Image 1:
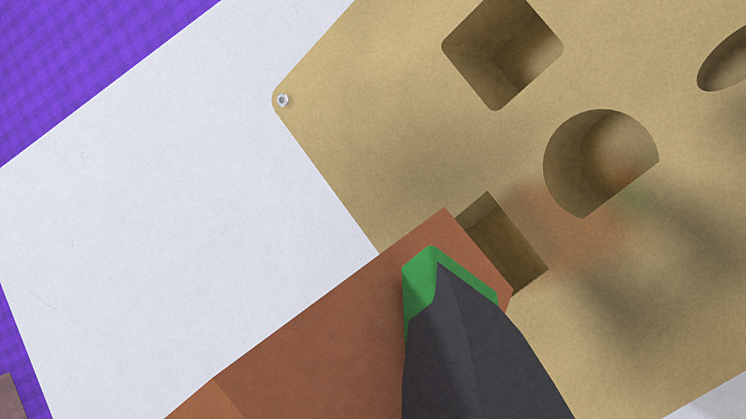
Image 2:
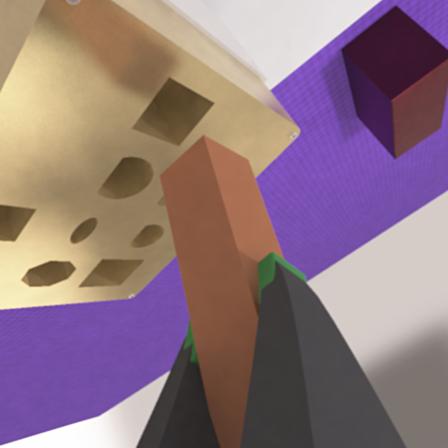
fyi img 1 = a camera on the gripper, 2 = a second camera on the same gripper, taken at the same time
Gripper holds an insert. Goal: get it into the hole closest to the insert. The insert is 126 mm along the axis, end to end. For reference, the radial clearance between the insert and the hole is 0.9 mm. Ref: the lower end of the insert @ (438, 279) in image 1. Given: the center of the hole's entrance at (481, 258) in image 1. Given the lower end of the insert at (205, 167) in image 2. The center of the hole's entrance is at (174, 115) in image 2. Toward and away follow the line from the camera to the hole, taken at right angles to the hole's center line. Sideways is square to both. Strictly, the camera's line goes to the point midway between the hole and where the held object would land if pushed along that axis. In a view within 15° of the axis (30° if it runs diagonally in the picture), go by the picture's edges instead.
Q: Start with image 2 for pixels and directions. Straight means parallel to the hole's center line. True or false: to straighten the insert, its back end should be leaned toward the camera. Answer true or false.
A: false
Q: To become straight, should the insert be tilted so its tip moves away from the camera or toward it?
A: It should be tilted so its tip moves toward the camera.
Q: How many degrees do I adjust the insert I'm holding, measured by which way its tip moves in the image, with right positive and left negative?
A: -11°
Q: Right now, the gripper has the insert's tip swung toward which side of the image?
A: Right
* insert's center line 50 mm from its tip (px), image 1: (392, 336)
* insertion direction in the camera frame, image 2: [-0.46, -0.79, 0.40]
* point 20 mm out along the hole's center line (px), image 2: (191, 144)
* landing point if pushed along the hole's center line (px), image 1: (480, 257)
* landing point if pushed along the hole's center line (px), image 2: (175, 115)
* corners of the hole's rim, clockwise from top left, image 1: (418, 247), (487, 190), (549, 269), (475, 323)
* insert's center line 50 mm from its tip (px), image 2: (234, 270)
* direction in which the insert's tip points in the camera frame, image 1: [0.27, -0.14, 0.95]
